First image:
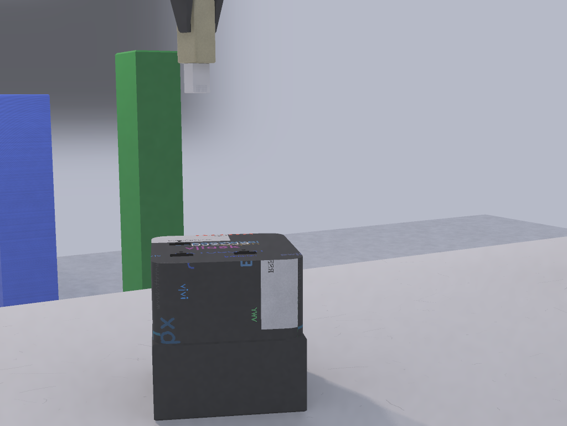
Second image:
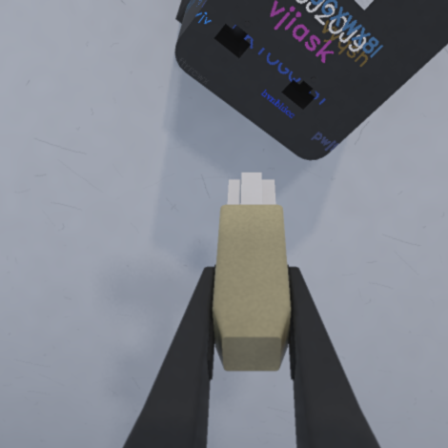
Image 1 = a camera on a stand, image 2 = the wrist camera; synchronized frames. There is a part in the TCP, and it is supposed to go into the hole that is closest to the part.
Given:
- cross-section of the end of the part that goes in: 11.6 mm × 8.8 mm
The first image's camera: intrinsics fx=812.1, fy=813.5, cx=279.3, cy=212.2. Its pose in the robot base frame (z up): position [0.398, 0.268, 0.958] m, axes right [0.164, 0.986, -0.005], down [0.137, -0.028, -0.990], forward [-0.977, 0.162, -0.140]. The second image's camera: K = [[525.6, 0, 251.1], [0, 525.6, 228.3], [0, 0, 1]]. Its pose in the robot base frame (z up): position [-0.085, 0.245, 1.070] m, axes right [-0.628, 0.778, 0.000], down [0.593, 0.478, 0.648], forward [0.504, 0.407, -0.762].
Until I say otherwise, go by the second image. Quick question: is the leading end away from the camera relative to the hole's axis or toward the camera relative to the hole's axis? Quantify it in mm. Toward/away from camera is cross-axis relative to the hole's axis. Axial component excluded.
Away, 6.5 mm
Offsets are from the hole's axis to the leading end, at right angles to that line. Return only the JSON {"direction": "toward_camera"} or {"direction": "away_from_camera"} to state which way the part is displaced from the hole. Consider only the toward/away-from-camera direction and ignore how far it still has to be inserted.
{"direction": "away_from_camera"}
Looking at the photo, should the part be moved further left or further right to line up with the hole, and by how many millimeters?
Further left, 7.4 mm
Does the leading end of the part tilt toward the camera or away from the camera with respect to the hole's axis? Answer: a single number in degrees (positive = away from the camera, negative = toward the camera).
0
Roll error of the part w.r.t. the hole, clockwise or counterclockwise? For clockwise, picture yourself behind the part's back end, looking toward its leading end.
Counterclockwise
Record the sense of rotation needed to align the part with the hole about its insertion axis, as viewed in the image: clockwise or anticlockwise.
clockwise
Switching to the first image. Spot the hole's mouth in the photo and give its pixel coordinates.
(181, 255)
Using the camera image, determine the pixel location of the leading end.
(197, 93)
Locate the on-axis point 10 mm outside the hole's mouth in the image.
(181, 236)
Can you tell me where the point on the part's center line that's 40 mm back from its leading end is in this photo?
(195, 12)
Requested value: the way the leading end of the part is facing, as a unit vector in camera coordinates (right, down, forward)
[0.01, 0.99, 0.14]
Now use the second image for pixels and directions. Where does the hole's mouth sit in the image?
(232, 41)
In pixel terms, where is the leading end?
(251, 189)
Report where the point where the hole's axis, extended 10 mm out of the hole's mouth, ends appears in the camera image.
(231, 51)
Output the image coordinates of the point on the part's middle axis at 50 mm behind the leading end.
(251, 348)
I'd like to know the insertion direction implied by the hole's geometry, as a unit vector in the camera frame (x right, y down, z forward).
[0.00, -0.65, 0.76]
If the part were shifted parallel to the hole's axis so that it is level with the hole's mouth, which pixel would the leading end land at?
(251, 59)
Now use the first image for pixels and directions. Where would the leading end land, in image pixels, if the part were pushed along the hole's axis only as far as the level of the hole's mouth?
(200, 254)
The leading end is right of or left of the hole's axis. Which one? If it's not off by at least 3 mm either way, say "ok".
Right
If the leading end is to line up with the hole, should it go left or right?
Left
